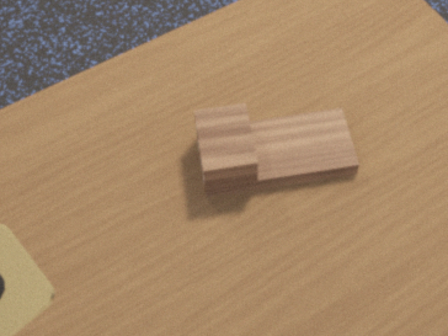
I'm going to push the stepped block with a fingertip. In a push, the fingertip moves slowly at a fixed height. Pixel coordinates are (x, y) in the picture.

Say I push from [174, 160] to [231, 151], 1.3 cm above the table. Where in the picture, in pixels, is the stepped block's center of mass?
[257, 149]

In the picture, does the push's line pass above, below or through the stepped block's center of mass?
Through it

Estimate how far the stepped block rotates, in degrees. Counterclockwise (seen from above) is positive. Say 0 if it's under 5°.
0
